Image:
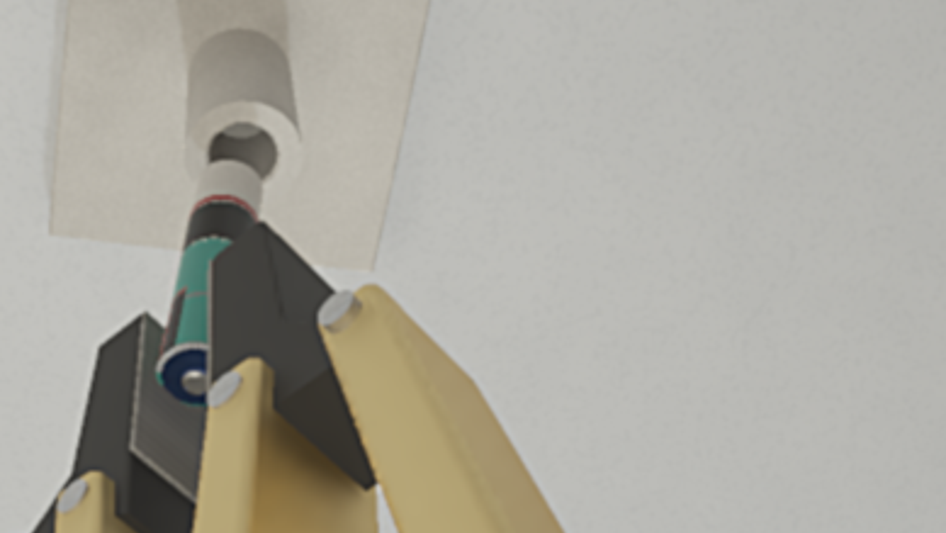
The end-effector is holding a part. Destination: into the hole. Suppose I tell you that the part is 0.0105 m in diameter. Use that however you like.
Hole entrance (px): (243, 156)
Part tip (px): (229, 188)
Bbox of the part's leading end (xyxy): [196, 160, 262, 215]
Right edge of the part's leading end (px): (262, 189)
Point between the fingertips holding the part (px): (216, 321)
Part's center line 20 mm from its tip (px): (216, 265)
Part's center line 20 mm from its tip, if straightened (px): (230, 254)
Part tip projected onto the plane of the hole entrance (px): (229, 170)
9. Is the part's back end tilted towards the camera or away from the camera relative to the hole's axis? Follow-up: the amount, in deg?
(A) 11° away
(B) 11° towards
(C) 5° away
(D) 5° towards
C
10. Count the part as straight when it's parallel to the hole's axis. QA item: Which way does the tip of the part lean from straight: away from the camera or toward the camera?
The tip leans 5° toward the camera.
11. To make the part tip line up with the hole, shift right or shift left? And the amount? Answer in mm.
2 mm right
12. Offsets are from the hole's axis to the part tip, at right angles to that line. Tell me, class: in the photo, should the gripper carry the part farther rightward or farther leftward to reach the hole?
It should carry it farther rightward.
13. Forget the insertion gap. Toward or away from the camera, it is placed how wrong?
Too far away from the camera
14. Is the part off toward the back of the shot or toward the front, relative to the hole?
Toward the back
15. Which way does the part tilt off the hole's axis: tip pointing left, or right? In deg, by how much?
6° right
